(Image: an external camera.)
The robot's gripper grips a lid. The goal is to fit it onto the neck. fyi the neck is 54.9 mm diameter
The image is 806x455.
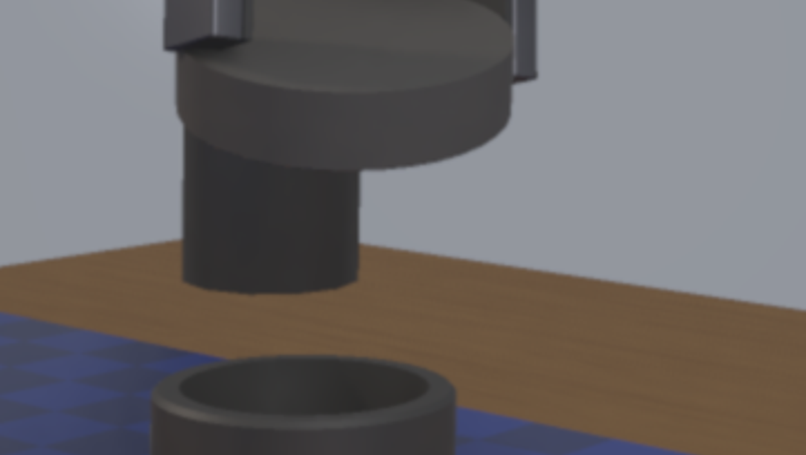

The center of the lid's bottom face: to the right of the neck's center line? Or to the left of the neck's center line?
right
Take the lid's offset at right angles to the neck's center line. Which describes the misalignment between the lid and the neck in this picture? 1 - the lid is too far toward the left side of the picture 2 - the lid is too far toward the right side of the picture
2
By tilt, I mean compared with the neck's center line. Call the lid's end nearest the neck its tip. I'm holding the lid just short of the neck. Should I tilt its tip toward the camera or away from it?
Toward the camera.
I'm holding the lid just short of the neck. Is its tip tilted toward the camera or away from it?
Away from the camera.
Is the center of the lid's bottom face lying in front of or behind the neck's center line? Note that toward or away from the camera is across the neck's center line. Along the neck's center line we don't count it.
behind
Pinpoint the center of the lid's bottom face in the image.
[345, 106]
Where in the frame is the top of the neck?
[305, 385]
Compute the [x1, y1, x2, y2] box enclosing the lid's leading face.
[176, 50, 510, 172]
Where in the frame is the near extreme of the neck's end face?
[303, 421]
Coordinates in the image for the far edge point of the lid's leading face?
[344, 50]
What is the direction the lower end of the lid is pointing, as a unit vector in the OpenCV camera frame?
[-0.05, 0.94, 0.34]
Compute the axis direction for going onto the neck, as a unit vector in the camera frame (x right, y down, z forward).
[-0.02, 1.00, 0.07]
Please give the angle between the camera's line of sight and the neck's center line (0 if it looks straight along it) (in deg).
77 degrees
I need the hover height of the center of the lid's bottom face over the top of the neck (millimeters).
50 mm
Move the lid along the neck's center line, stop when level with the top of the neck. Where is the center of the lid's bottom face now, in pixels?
[341, 379]
